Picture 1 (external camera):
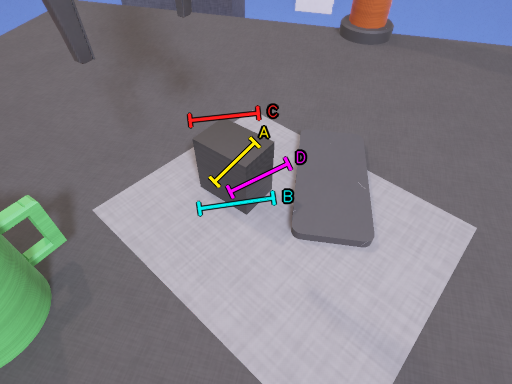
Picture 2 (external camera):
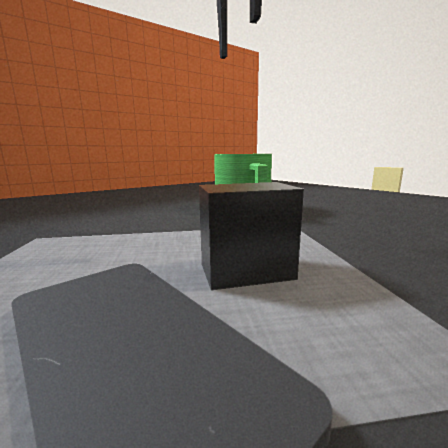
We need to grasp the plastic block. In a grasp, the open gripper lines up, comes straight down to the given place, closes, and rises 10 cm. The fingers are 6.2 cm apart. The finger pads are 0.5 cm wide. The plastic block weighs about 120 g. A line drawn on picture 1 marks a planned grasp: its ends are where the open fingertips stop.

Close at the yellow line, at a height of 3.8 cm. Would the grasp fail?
No.

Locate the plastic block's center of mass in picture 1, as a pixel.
(234, 166)
